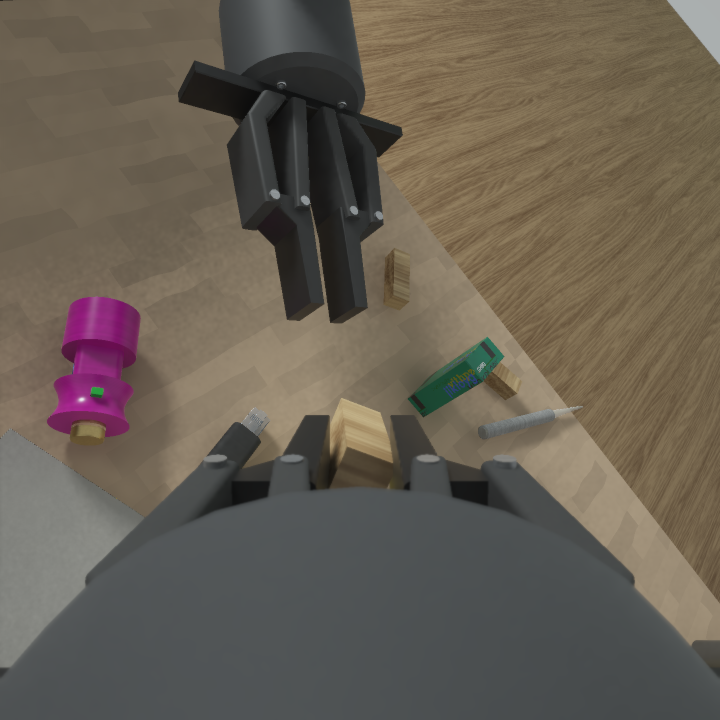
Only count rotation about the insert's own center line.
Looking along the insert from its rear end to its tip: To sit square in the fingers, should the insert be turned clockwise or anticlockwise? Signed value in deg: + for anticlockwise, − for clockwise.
22.4

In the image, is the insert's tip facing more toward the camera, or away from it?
away

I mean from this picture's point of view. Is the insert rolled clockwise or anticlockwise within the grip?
clockwise
